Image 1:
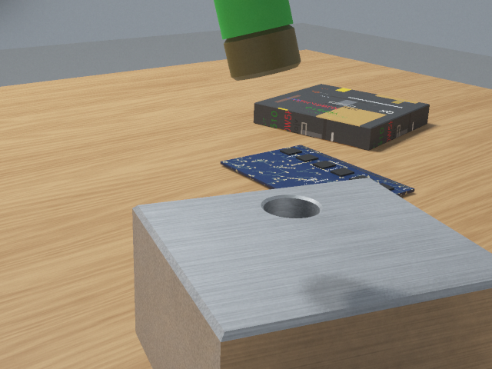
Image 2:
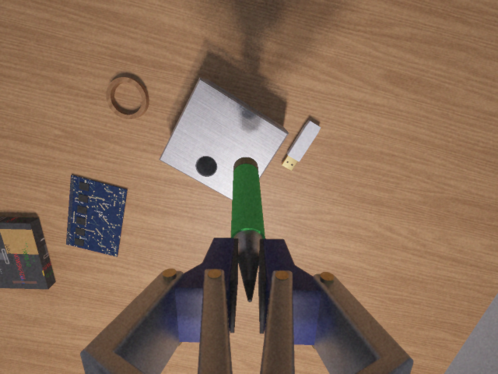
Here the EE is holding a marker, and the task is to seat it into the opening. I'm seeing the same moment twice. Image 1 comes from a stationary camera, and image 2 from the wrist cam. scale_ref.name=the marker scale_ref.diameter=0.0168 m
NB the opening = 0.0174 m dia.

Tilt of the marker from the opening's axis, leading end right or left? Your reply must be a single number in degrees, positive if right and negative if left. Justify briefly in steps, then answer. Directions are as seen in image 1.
Leading end at [266, 73]
10 mm back along its center line: [257, 30]
If it were straight, that would be at [268, 30]
The difference has a component of 11.1 px left
At about 4.33 px/mm, that's 11.1 / 4.33 = 2.6 mm
Its back end leans asin(2.6 / 10) = 15° that way, so its leading end points right
Answer: 15
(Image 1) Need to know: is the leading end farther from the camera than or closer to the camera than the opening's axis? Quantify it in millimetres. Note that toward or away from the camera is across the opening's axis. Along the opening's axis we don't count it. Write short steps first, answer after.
Image 1: leading end at [266, 73], opening at [291, 206]
Image 2: leading end at [245, 166], opening at [206, 166]
Let g be the gap along the axis, d the offset away from image 1's camera, and s the offset to the right in image 1
s ≈ -8.4 mm
In image 1 it looks 30.8 mm out along the axis: 0.93 g + 0.38 d + 0.01 s = 30.8
In image 2 it looks -13.5 mm out along the axis: 0.31 g + 0.87 d - 0.39 s = -13.5
Solving: g = 48.1 mm, d = -36.4 mm
Answer: 36.4 mm closer
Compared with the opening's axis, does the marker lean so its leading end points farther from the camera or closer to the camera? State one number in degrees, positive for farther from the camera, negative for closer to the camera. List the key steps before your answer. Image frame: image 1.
If it were straight, the marker would be seen about 78° from end-on
It's seen about 86° from end-on
Its back end leans 86 - 78 = 8° farther from the camera, so its leading end points closer to the camera
Answer: -8
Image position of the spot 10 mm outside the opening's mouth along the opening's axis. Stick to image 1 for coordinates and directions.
[293, 175]
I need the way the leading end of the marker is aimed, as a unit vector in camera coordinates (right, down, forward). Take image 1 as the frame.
[0.22, 0.95, 0.21]
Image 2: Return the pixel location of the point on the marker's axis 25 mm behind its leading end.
[246, 188]
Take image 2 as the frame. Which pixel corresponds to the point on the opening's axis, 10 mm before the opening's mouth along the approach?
[204, 169]
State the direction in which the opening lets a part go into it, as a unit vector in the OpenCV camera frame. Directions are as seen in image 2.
[0.01, -0.33, 0.94]
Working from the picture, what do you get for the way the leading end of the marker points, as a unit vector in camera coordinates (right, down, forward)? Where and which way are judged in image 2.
[-0.03, -0.59, 0.81]
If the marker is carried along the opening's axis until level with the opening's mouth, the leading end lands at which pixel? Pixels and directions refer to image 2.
[247, 151]
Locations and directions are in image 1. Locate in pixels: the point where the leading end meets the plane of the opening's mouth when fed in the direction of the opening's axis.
[259, 257]
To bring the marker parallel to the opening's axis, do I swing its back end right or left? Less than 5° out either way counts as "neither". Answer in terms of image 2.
neither
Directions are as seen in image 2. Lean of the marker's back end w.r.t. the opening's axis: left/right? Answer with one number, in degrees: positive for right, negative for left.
2
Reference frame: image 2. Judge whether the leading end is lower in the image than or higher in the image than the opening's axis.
Higher
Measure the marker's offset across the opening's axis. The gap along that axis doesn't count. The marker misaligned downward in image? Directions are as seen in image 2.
No
